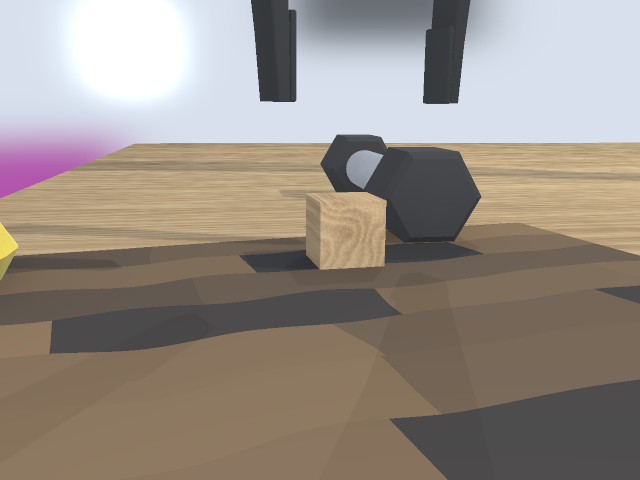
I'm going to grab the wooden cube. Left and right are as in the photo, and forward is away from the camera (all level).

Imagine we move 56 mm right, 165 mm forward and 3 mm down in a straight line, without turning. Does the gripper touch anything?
No.
